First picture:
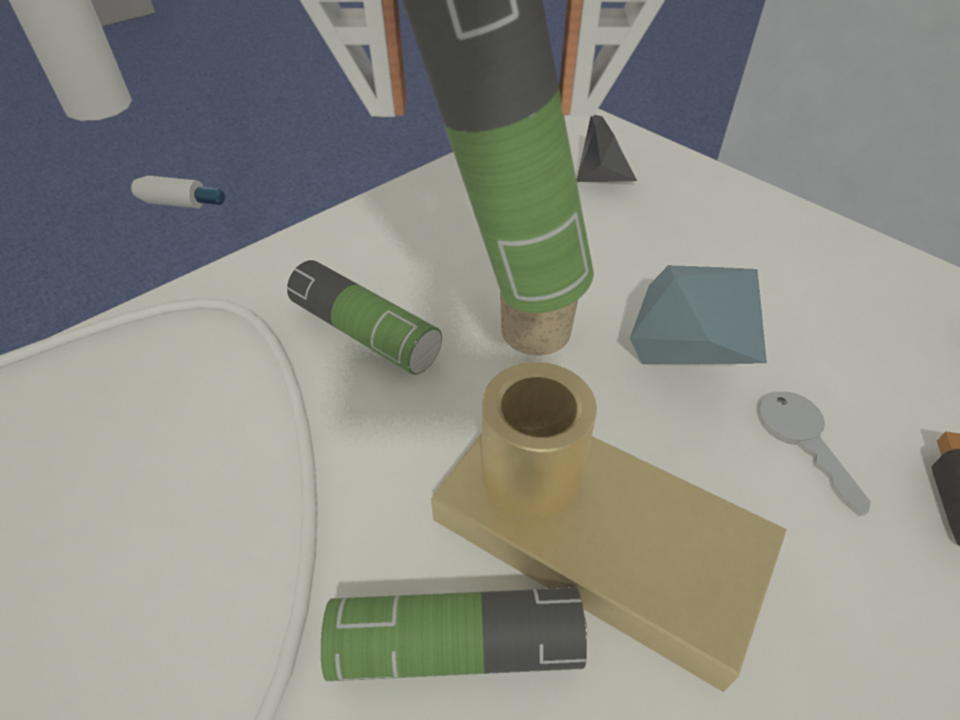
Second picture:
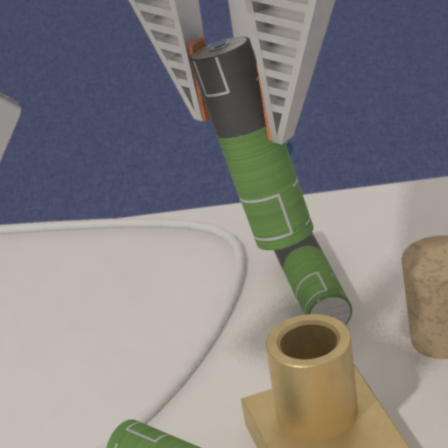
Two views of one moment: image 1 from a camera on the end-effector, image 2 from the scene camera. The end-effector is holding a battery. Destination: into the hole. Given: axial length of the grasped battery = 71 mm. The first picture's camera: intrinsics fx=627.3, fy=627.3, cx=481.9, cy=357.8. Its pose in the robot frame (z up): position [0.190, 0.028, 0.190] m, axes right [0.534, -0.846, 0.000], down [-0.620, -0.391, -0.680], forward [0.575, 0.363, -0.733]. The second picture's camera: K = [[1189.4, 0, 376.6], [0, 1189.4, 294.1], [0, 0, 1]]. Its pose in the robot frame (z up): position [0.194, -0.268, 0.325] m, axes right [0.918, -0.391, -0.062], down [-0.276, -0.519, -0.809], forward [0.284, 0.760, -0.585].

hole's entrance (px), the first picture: [539, 403]
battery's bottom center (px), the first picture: [546, 281]
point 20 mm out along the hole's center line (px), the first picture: [544, 354]
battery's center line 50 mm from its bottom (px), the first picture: [487, 57]
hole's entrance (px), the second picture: [308, 339]
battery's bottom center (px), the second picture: [285, 236]
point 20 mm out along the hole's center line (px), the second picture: [303, 296]
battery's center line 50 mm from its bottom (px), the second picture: [239, 104]
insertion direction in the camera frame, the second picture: [0.06, 0.81, 0.58]
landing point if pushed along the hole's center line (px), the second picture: [299, 342]
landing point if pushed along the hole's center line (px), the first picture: [533, 412]
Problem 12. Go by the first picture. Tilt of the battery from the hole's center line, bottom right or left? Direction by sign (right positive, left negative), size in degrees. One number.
15
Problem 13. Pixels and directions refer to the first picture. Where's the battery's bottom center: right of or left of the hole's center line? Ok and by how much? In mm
left, 1.3 mm
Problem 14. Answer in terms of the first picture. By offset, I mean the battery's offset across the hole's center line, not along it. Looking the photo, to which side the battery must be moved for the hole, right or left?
Right
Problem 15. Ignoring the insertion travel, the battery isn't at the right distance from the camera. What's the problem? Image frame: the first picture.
It's too close to the camera.
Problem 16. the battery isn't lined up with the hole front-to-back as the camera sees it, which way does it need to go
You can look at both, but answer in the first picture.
back, away from the camera
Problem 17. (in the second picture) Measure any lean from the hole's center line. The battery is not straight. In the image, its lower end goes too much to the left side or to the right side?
right
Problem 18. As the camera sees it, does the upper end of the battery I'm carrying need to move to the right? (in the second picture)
Yes
